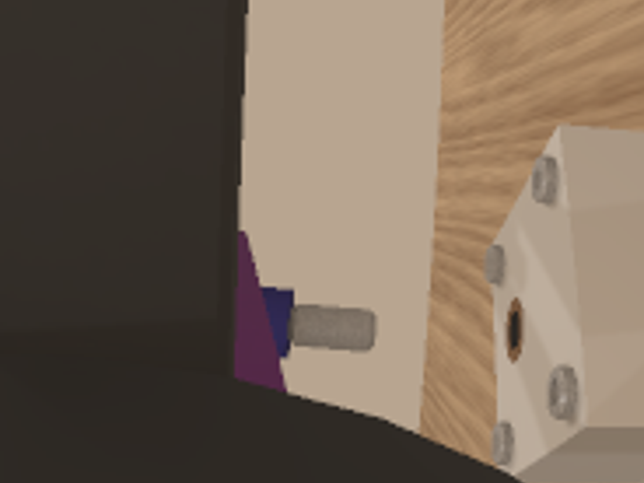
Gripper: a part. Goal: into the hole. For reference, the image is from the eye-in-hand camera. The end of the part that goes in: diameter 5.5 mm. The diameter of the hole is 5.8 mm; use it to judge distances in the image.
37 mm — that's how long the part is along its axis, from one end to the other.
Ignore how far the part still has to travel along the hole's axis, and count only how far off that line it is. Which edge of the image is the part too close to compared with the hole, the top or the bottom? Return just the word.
bottom
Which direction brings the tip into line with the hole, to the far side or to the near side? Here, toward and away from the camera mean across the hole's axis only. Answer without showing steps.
far side
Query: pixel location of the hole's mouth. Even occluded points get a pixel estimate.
(514, 330)
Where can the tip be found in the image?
(375, 331)
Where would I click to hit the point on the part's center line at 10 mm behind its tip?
(298, 324)
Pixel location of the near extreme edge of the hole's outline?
(520, 330)
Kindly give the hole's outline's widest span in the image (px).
39
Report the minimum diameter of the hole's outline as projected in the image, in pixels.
10
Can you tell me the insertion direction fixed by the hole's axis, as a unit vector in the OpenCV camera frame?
[1.00, 0.05, 0.01]
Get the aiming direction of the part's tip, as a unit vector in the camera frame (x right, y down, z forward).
[0.99, 0.08, -0.09]
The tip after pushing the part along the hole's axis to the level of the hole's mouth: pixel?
(546, 338)
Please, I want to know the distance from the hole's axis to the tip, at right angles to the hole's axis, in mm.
16
